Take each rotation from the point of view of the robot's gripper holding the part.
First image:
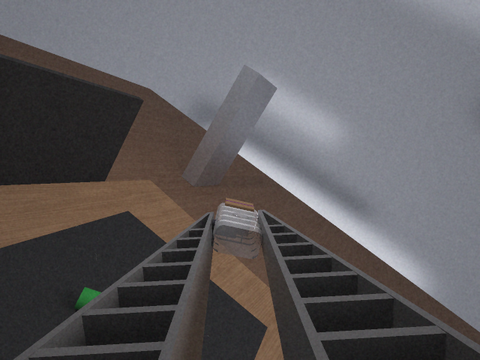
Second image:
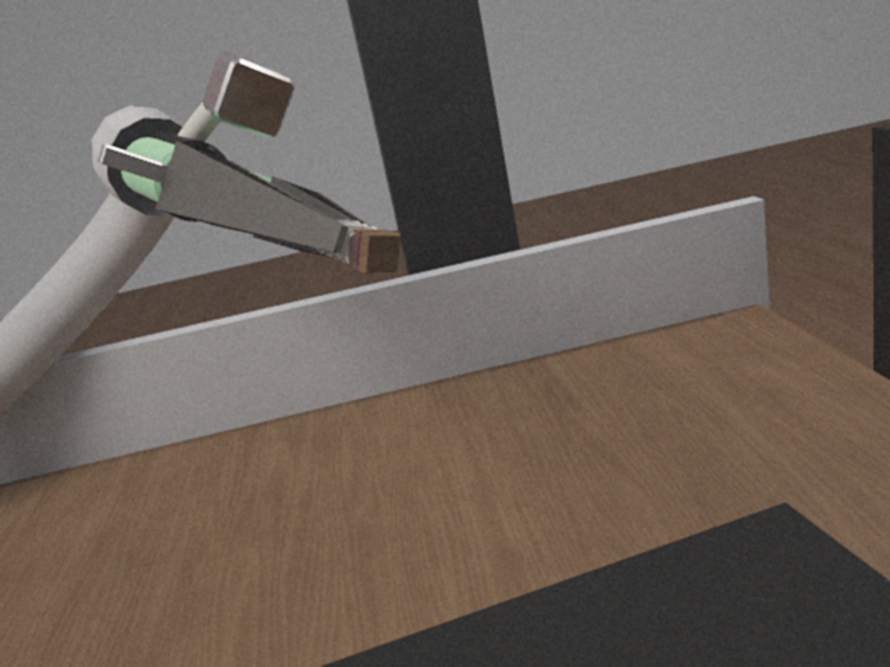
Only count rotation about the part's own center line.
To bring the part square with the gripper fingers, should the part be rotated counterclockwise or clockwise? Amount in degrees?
Counterclockwise, 16°
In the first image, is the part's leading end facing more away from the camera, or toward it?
Away
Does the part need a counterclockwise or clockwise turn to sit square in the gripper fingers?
Counterclockwise
